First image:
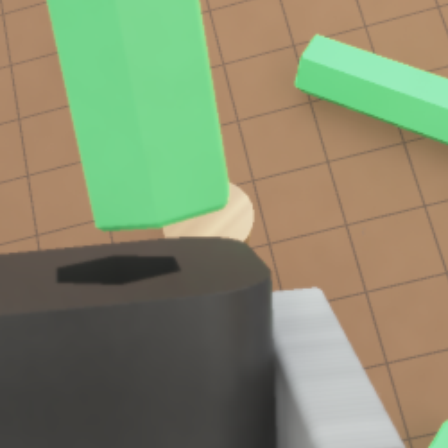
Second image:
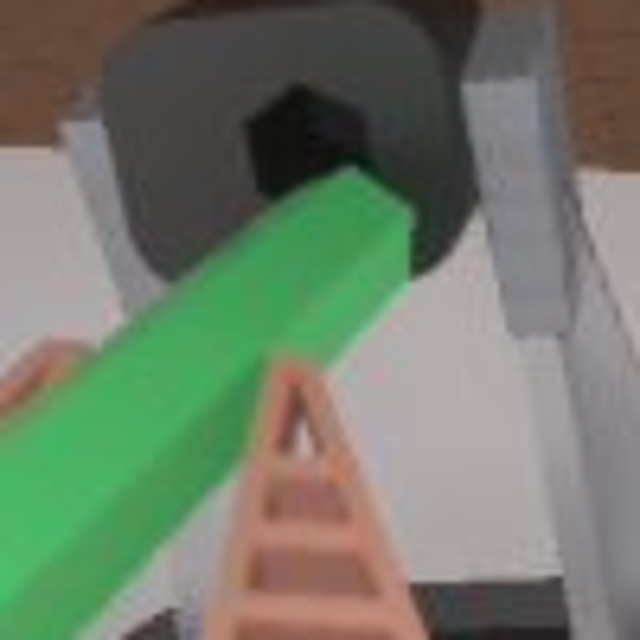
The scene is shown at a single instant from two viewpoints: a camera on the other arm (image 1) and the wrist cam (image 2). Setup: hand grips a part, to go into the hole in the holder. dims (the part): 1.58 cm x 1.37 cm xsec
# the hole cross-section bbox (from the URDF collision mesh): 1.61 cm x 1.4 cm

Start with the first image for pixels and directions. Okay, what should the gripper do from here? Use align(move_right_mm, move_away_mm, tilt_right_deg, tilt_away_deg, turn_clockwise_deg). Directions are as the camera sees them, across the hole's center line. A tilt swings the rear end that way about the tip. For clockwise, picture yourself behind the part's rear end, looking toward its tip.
align(-5.8, 7.3, 7, 1, -10)
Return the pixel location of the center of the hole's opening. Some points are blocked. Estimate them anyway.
(117, 269)
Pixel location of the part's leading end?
(165, 213)
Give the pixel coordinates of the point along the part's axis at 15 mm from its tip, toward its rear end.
(137, 64)
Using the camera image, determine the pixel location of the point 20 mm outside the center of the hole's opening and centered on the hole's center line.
(100, 84)
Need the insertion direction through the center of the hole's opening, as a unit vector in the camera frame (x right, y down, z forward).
[0.09, 0.92, 0.37]
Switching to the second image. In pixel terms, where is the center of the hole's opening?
(310, 152)
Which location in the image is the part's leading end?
(353, 234)
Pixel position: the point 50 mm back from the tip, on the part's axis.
(138, 431)
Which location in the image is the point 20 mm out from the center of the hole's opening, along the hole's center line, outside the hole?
(258, 206)
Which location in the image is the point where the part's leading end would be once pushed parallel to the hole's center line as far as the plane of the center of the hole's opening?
(367, 214)
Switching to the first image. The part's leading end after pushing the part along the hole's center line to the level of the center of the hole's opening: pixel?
(170, 279)
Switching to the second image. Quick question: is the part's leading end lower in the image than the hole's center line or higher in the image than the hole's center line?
Lower
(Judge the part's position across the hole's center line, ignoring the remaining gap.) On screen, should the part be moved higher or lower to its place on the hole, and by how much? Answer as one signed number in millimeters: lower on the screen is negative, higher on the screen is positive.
+6.9 mm
